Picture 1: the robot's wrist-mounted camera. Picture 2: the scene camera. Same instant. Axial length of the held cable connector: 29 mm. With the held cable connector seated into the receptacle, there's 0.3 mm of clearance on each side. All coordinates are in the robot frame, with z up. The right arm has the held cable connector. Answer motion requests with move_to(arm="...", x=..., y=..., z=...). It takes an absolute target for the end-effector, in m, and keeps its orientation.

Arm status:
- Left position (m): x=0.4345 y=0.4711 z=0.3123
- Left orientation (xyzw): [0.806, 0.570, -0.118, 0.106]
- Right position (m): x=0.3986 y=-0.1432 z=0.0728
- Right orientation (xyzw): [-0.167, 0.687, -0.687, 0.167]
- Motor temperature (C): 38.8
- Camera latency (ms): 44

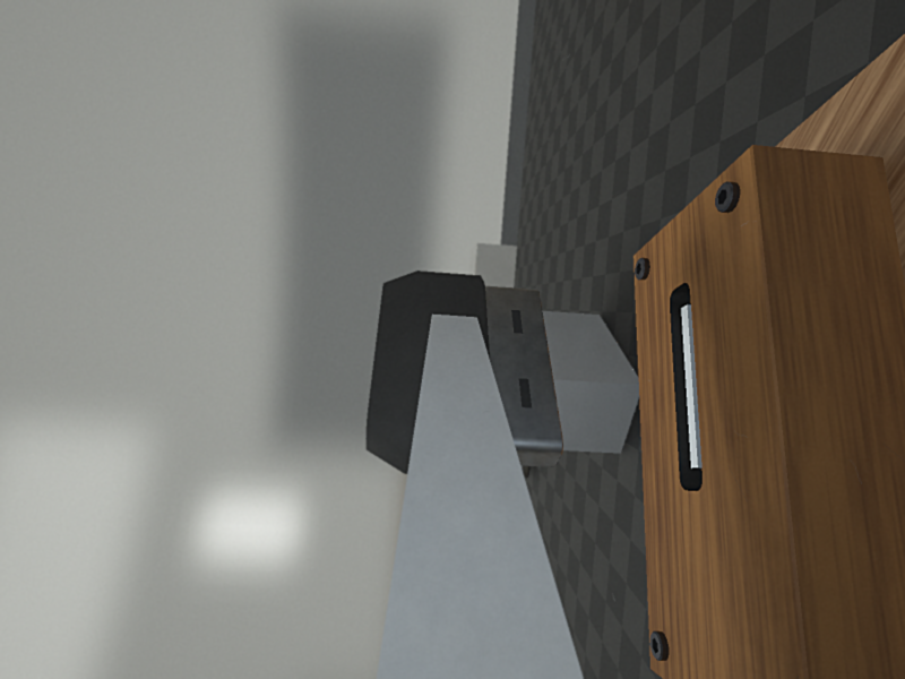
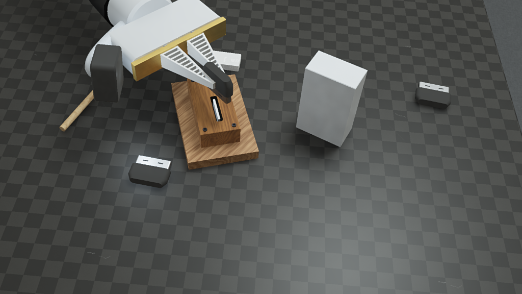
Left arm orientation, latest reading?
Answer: [0.806, 0.570, -0.118, 0.106]

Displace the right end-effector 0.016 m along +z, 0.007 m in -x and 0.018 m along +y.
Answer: move_to(arm="right", x=0.3916, y=-0.1252, z=0.0888)
